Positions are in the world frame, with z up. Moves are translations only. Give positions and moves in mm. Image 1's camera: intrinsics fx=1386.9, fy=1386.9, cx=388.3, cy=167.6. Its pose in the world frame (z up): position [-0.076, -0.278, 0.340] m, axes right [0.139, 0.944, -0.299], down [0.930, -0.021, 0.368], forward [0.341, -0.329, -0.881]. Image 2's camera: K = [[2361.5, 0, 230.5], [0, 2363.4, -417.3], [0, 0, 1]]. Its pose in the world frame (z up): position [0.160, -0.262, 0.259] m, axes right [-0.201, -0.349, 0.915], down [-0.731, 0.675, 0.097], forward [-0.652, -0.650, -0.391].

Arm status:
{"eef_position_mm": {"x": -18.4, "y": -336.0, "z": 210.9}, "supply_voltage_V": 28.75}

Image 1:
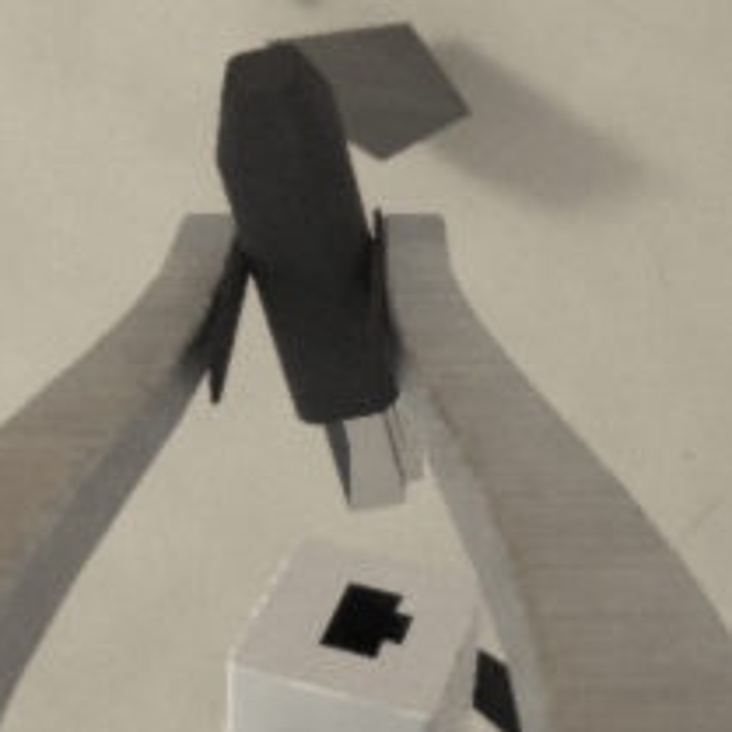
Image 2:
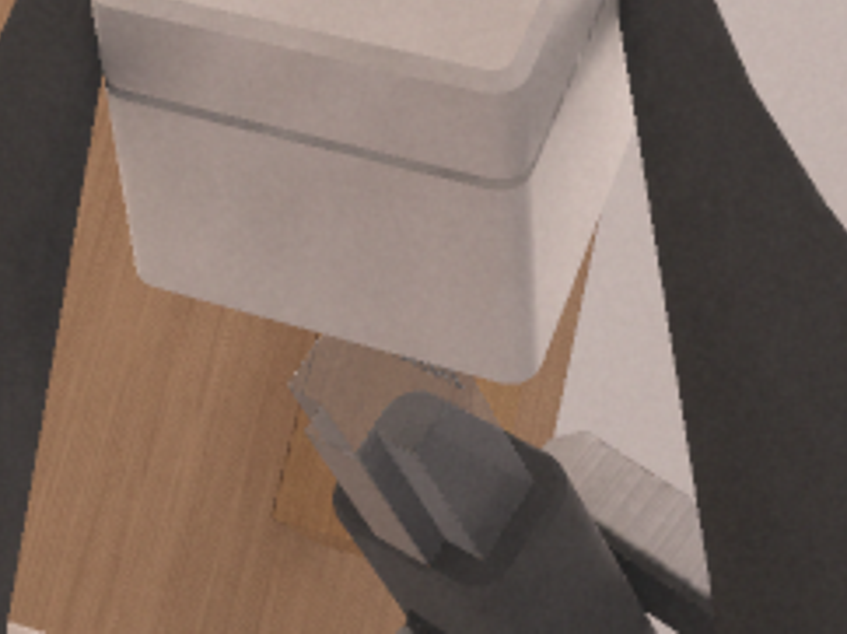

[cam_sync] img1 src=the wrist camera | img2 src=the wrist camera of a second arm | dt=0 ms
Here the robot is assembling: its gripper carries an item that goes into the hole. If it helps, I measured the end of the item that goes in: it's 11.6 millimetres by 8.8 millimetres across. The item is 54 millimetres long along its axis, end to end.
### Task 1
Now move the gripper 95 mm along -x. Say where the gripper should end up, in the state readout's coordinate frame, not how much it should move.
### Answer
{"x": -113.4, "y": -336.0, "z": 210.9}

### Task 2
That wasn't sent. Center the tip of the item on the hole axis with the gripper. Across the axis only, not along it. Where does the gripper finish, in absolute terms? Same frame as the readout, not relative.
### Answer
{"x": -18.5, "y": -336.0, "z": 213.5}

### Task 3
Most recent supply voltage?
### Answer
28.75 V
